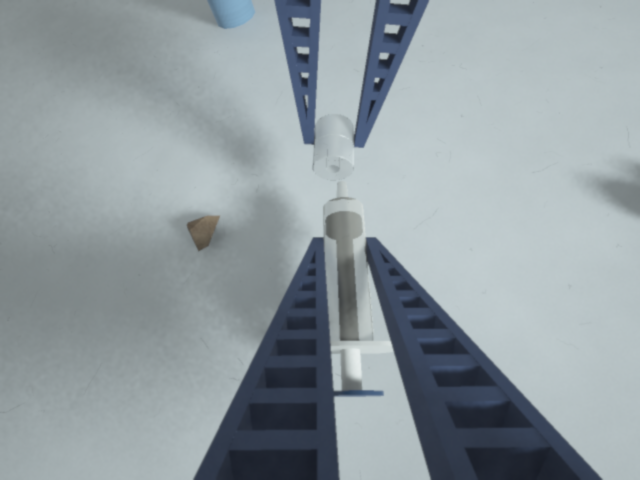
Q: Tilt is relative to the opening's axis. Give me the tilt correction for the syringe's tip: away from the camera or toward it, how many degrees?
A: Toward the camera, 3°
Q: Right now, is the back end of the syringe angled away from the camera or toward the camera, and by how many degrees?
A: Toward the camera, 3 degrees
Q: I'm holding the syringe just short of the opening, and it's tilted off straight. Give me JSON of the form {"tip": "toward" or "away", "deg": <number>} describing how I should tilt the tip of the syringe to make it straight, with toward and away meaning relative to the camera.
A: {"tip": "toward", "deg": 3}
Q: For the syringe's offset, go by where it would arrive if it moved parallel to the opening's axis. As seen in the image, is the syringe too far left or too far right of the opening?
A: Too far right
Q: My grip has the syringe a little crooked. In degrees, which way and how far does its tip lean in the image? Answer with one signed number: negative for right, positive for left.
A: 3°
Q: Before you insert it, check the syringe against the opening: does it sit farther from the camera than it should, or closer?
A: Farther
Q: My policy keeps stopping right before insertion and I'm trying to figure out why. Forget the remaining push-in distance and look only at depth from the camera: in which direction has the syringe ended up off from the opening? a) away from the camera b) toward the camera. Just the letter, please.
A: a
